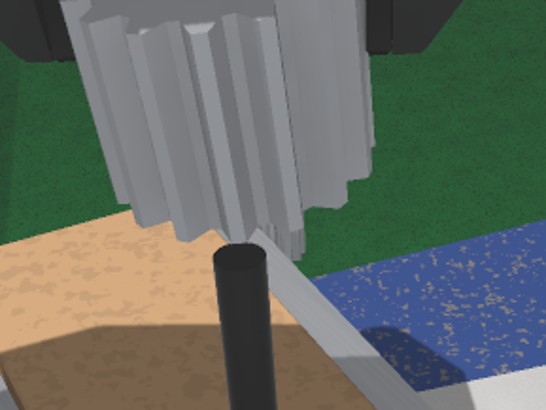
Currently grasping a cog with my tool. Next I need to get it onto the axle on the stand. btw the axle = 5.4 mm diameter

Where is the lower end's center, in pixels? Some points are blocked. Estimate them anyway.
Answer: (243, 163)

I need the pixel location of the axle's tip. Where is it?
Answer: (239, 256)

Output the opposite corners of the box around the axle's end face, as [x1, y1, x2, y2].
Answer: [212, 242, 266, 270]

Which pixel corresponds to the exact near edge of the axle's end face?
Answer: (240, 270)

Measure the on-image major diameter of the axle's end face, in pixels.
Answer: 54 px

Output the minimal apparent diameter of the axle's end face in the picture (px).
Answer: 29 px

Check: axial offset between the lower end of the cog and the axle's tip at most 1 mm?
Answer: no

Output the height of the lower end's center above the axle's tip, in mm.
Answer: 11 mm

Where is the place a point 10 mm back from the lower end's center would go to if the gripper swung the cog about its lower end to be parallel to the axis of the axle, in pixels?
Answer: (233, 47)

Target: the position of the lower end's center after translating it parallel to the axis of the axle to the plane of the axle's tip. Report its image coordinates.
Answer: (253, 275)

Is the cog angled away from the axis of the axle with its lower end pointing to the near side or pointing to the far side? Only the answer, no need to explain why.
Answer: far side

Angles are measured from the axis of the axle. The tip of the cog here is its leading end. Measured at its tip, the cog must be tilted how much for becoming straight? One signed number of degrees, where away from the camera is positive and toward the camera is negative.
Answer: -5°

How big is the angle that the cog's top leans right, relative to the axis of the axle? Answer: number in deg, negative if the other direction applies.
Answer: -5

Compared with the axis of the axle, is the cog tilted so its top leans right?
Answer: no

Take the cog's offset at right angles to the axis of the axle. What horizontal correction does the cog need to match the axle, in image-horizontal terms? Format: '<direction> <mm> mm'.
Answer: left 1 mm

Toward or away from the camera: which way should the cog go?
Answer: Away from the camera
